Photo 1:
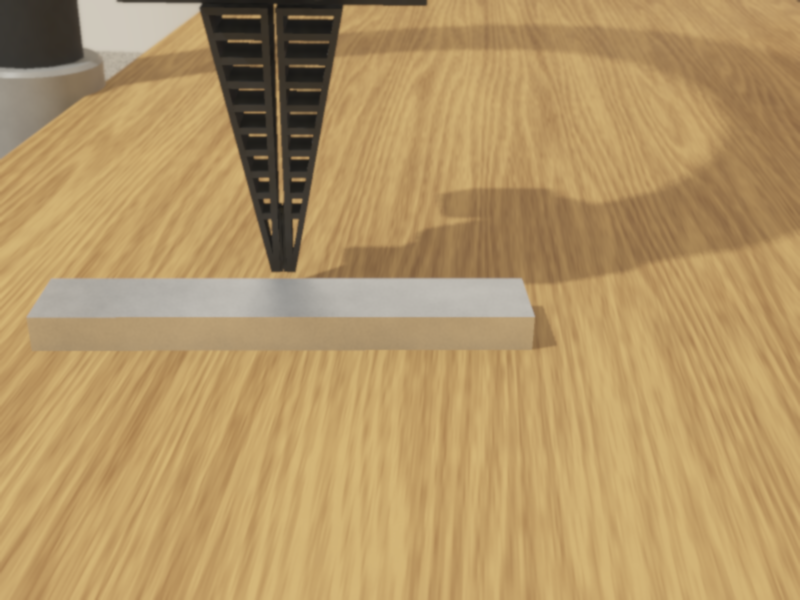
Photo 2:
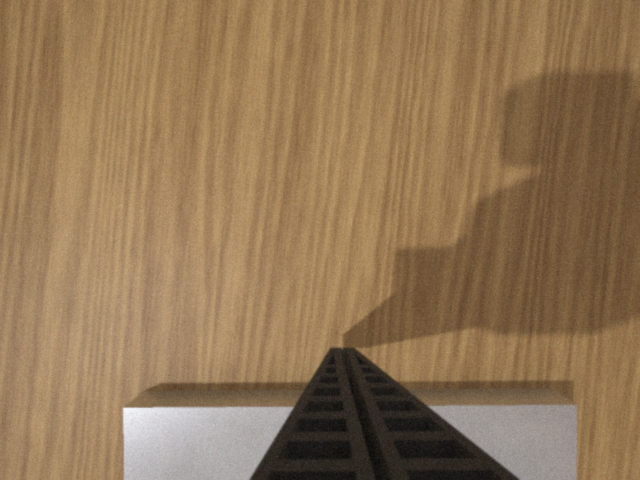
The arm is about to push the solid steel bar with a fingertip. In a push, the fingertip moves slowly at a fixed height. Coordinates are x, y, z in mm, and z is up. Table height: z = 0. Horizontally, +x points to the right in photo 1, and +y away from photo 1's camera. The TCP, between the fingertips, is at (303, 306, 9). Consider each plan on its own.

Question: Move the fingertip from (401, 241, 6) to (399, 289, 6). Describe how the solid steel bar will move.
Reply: It slides, and turns counterclockwise by about 15° (seen from above).

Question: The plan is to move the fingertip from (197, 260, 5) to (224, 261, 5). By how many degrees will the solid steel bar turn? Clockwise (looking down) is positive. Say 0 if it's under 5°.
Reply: 0

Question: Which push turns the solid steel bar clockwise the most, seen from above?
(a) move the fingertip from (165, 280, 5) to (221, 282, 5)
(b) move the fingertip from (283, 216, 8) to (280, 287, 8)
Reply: (b)

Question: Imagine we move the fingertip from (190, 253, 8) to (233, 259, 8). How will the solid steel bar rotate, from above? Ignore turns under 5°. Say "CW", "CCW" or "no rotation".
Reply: no rotation
